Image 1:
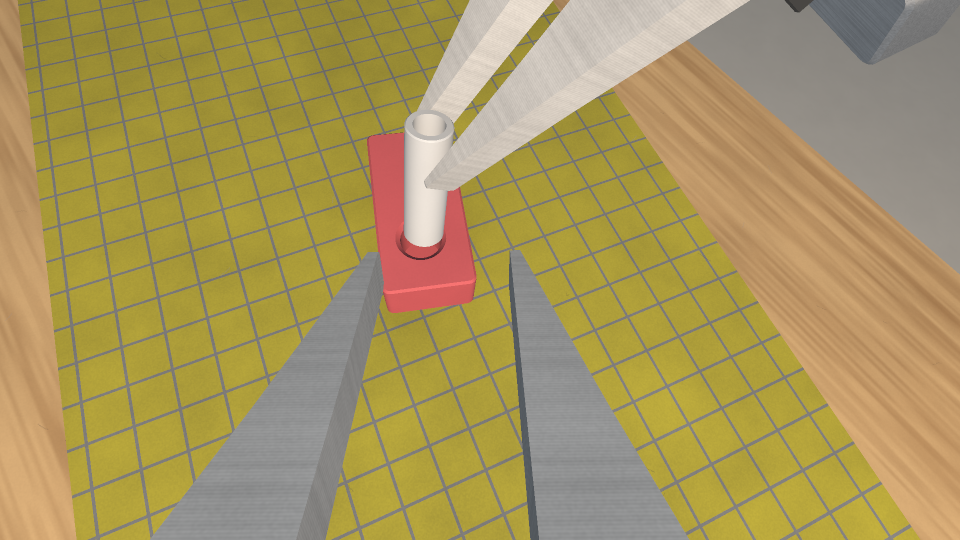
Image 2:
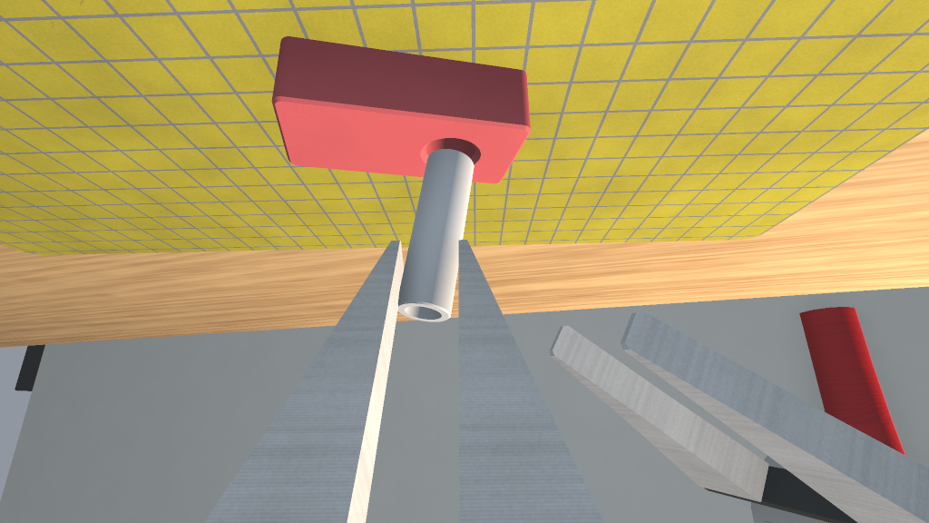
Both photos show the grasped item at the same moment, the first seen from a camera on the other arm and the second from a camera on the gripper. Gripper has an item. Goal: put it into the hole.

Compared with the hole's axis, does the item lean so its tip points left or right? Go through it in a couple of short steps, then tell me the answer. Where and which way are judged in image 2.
Tip at (450, 164)
50 mm back along its center line: (426, 297)
If it were straight, that would be at (451, 304)
The difference has a component of 24.7 px left
At about 3.27 px/mm, that's 24.7 / 3.27 = 7.6 mm
Its tail end leans asin(7.6 / 50) = 9° that way, so its tip points right
=> right
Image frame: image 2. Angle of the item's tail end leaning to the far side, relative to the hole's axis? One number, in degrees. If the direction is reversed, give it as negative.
-7
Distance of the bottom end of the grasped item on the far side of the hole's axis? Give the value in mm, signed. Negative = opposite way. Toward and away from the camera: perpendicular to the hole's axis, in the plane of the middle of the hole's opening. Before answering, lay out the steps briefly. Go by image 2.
Image 2: tip at (450, 164), hole at (450, 155)
Image 1: tip at (423, 231), hole at (420, 237)
Let g be the gap along the axis, d the offset away from image 2's camera, and s the offset to the right in image 2
s ≈ 0.0 mm
In image 2 it looks 3.1 mm out along the axis: 0.85 g + 0.53 d = 3.1
In image 1 it looks 1.3 mm across the axis (right is positive): -0.97 d + 0.24 s = 1.3
Solving: g = 4.5 mm, d = -1.3 mm
=> -1.3
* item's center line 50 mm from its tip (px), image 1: (428, 136)
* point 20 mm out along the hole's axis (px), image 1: (419, 212)
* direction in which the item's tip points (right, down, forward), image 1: [-0.12, 0.57, 0.81]
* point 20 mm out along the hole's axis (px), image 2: (450, 206)
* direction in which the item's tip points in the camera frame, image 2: [0.14, -0.89, 0.44]
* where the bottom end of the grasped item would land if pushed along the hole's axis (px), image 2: (450, 153)
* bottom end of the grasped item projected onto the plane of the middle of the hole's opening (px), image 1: (424, 236)
